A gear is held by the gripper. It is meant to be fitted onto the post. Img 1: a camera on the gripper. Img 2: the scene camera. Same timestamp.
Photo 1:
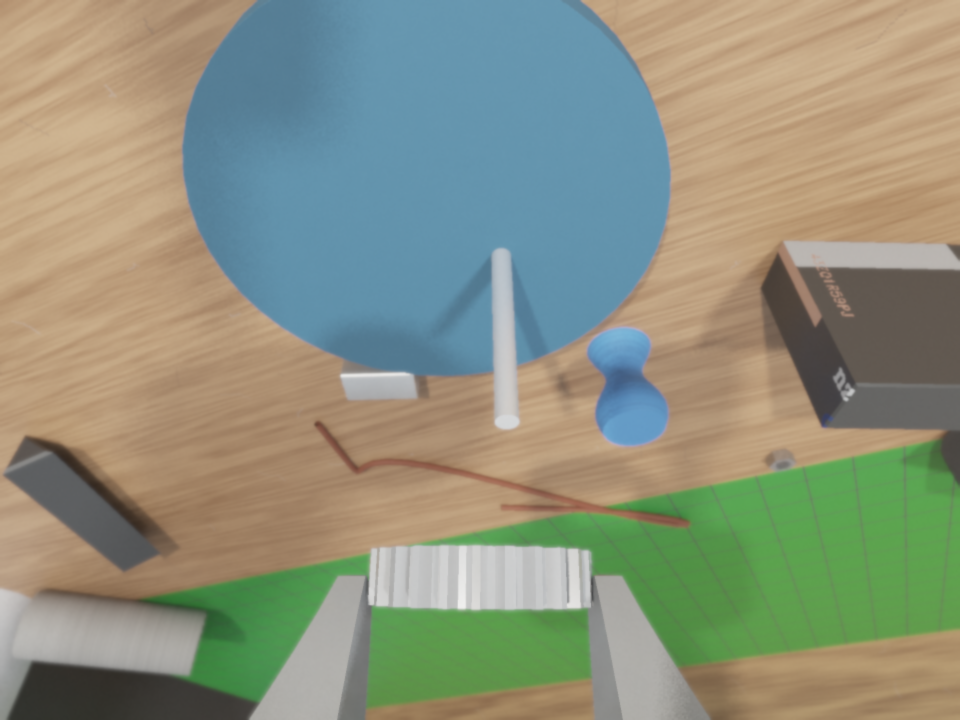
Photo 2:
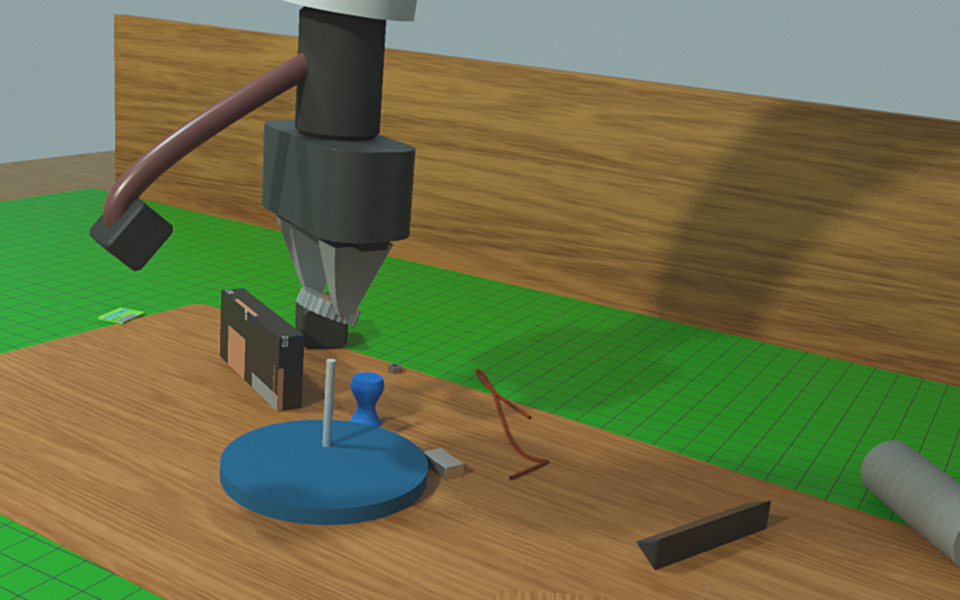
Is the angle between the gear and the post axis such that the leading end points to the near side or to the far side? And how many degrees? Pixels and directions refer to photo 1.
Near side, 21.7°

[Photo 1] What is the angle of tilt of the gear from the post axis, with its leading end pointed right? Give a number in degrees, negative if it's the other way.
1.1

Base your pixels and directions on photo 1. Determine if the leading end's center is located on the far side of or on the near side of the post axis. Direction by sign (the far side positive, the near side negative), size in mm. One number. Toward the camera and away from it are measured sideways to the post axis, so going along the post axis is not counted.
-8.0
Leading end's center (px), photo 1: (480, 551)
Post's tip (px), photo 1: (507, 422)
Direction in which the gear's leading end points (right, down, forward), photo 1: [0.01, -0.94, 0.33]
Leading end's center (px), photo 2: (326, 312)
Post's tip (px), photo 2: (331, 360)
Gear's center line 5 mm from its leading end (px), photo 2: (329, 305)
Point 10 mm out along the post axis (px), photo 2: (331, 344)
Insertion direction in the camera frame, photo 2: [-0.09, 0.96, 0.28]
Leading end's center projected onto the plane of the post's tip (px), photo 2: (323, 365)
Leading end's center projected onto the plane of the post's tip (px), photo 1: (480, 400)
